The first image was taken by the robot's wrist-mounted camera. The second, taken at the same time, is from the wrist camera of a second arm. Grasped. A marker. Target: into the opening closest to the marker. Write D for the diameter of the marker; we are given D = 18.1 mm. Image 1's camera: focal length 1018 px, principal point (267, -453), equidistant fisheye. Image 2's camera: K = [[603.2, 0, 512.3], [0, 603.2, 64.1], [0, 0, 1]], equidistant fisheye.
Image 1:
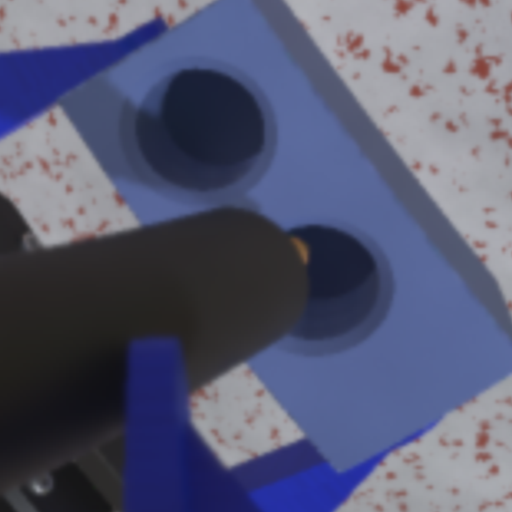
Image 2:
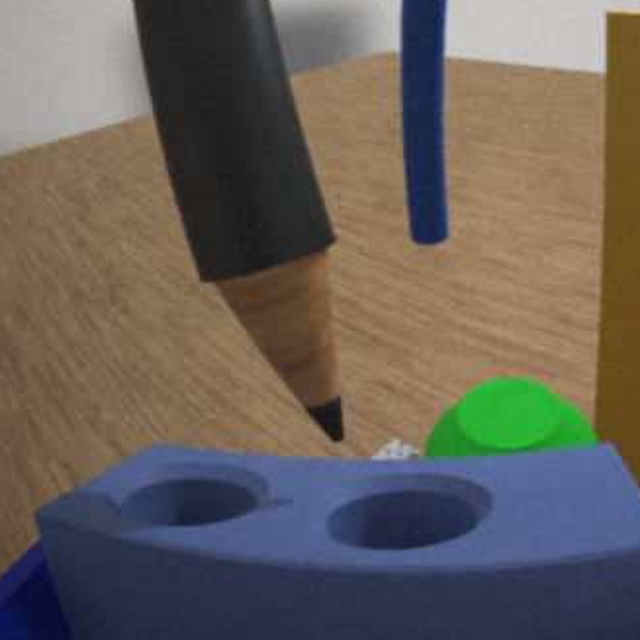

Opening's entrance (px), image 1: (312, 287)
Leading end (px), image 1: (302, 248)
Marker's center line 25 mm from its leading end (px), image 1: (232, 280)
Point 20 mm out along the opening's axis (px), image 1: (303, 333)
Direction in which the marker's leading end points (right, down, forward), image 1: [0.35, 0.47, 0.81]
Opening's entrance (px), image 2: (400, 506)
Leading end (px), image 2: (338, 439)
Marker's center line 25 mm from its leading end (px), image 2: (268, 261)
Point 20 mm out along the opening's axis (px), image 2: (382, 358)
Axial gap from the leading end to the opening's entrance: 8.1 mm
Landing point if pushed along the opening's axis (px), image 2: (346, 492)
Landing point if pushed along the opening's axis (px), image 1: (306, 233)
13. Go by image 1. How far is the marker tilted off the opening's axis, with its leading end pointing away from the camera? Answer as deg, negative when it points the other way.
+3.4
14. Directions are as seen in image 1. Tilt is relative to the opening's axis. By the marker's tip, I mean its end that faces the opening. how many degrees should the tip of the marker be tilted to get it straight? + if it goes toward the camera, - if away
+3.4°
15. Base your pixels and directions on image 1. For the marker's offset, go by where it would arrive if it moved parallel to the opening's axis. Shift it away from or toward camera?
Away
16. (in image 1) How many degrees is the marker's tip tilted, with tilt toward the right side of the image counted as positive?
15.6°
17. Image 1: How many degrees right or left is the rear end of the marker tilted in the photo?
15.6° left.
